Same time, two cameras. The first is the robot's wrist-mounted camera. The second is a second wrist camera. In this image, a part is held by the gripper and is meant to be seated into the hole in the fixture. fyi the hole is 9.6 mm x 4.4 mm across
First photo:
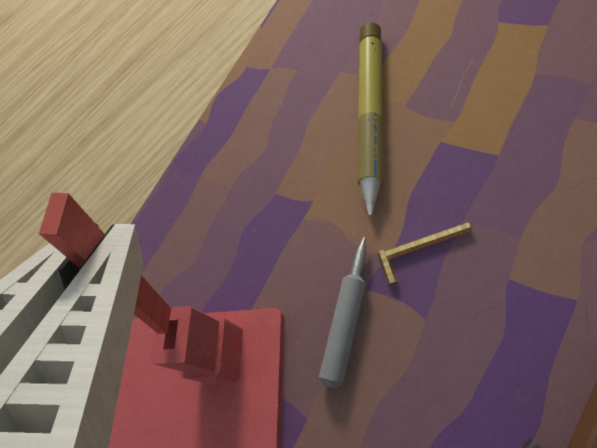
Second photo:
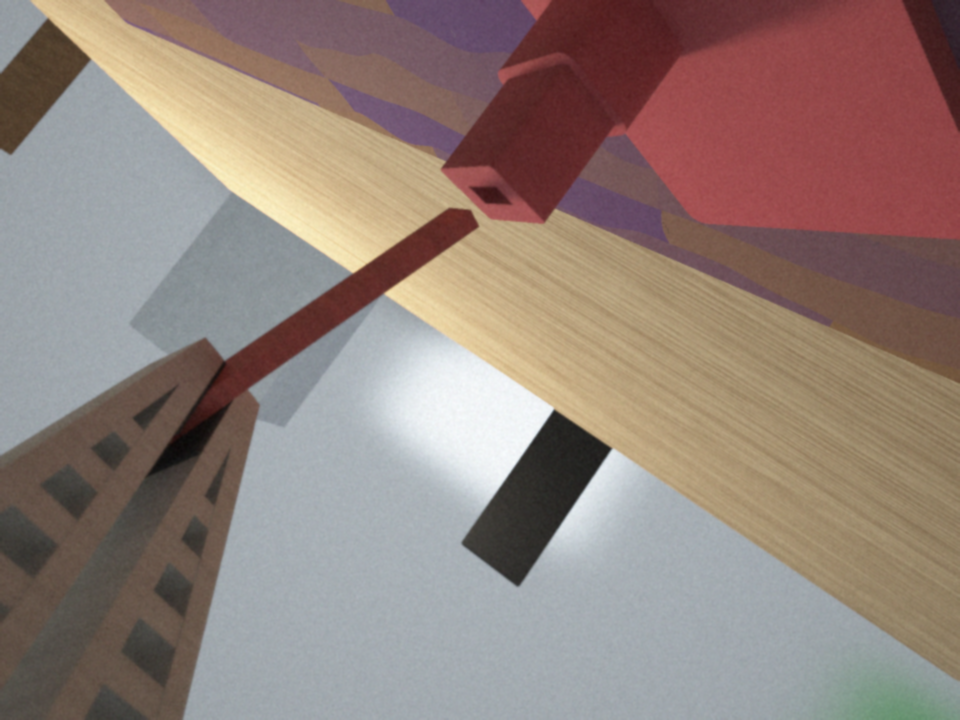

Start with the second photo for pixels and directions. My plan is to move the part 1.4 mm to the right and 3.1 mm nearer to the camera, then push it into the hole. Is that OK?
Not yet. Tilt the part's tail end 17.6° to the right and 6.3° further from the camera, pivoting on its tip. Then make that move, and push it straight in.
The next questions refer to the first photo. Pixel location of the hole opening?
(170, 334)
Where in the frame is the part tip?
(164, 320)
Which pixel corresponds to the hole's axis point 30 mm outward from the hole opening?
(109, 311)
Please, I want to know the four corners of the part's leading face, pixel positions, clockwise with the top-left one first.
(161, 308), (171, 308), (167, 333), (157, 333)
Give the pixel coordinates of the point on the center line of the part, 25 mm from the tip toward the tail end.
(139, 296)
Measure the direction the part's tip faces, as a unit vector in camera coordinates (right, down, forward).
[0.01, 0.45, 0.89]
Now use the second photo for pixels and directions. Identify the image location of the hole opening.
(490, 195)
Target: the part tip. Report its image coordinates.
(464, 216)
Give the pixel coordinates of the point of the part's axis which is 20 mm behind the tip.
(366, 284)
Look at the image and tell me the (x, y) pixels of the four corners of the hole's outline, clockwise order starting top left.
(467, 186), (495, 186), (513, 205), (485, 203)
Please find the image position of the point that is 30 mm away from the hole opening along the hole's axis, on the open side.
(381, 343)
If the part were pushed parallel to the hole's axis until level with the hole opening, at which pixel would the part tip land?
(480, 194)
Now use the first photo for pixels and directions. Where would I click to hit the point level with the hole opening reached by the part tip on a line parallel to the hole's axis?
(172, 324)
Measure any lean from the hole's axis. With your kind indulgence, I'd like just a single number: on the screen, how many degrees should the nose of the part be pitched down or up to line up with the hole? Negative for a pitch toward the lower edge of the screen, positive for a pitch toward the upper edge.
+7.5°
